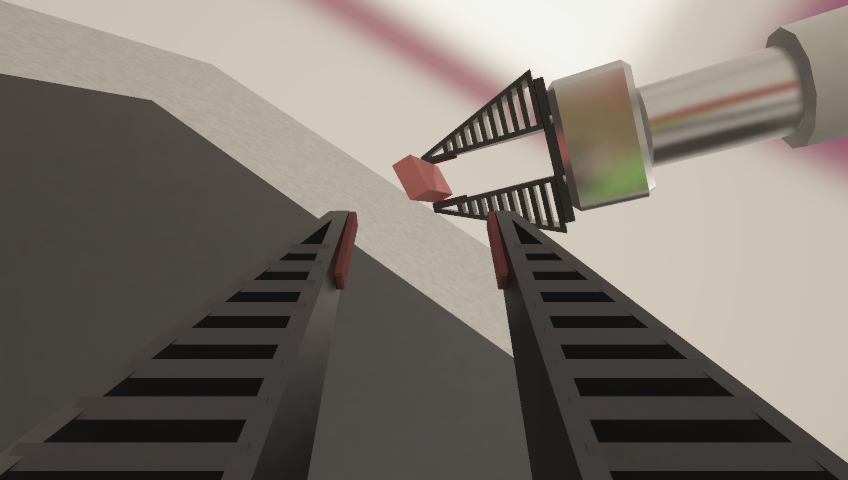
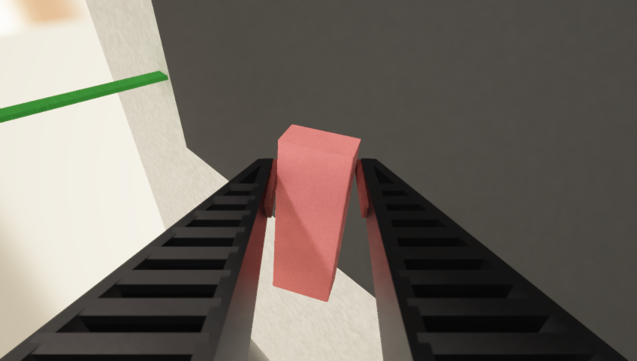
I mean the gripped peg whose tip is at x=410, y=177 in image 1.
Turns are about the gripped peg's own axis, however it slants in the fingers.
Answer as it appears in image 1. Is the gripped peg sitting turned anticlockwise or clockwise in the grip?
anticlockwise
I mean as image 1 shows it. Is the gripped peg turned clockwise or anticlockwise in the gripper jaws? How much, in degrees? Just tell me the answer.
anticlockwise, 16°
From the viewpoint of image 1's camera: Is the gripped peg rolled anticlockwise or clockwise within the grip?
anticlockwise
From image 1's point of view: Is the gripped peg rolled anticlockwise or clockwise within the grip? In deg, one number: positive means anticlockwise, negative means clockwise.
16
